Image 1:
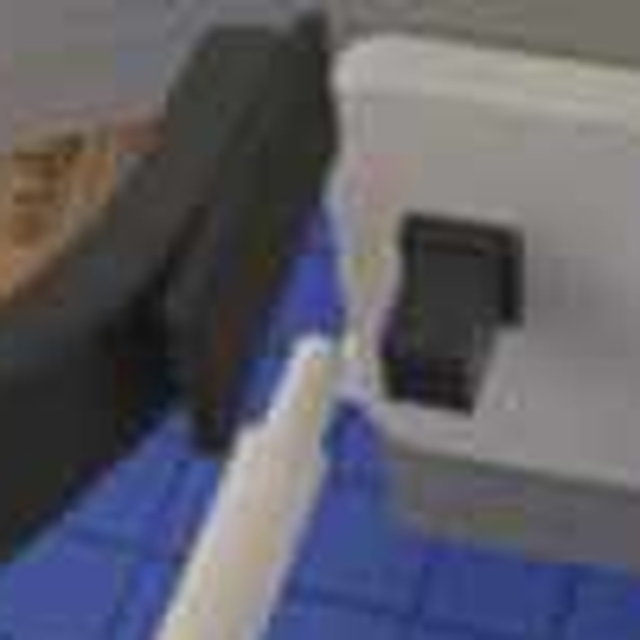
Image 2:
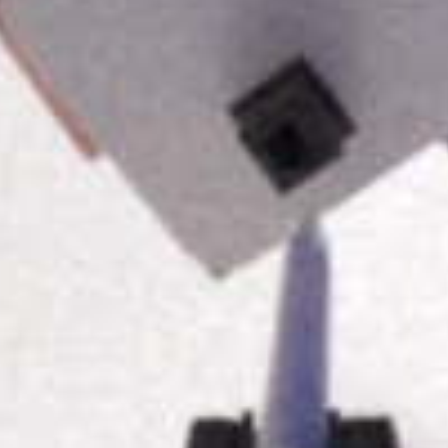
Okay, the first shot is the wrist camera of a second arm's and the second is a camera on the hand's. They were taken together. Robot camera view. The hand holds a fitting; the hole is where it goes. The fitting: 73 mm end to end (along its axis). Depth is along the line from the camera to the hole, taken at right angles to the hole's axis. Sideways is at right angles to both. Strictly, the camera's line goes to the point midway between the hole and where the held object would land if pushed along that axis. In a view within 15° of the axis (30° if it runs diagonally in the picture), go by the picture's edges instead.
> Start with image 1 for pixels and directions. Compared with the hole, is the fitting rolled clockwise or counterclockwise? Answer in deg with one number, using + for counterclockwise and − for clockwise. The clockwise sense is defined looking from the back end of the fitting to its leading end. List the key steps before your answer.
Across its leading end, its midline runs from (297, 346) to (350, 363)
Matched to the hole, that would run from (298, 349) to (350, 359)
So it's rolled about 11° clockwise
Answer: -11

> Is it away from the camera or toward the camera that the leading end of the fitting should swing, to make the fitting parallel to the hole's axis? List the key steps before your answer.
Leading end at (324, 354)
30 mm back along its center line: (250, 536)
If it were straight, that would be at (253, 542)
The difference has a component of 5.1 px toward the camera
At about 3.97 px/mm, that's 5.1 / 3.97 = 1.3 mm
Its back end leans asin(1.3 / 30) = 2° that way, so its leading end points away from the camera
Answer: toward

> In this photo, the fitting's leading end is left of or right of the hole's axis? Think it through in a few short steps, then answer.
Leading end at (324, 354), hole at (425, 381)
Gap along the axis ≈ 2.2 mm
Pushed straight in, it lands at (329, 341)
Its miss has a component of 103.7 px left
Scale that way ≈ 7.67 px/mm
Offset = 103.7 / 7.67 = 13.5 mm
Answer: left

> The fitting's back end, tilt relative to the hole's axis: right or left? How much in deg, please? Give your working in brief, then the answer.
Leading end at (324, 354)
30 mm back along its center line: (250, 536)
If it were straight, that would be at (253, 542)
The difference has a component of 4.4 px left
At about 8.26 px/mm, that's 4.4 / 8.26 = 0.5 mm
Its back end leans asin(0.5 / 30) = 1° that way, so its leading end points right
Answer: left, 1°
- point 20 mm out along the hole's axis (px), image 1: (383, 504)
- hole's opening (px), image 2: (290, 146)
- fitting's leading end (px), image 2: (312, 229)
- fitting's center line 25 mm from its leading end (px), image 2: (306, 293)
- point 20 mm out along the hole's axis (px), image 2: (288, 183)
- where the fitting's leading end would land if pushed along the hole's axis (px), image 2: (312, 224)

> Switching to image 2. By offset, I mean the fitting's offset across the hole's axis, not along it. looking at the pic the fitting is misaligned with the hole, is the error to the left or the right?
to the right
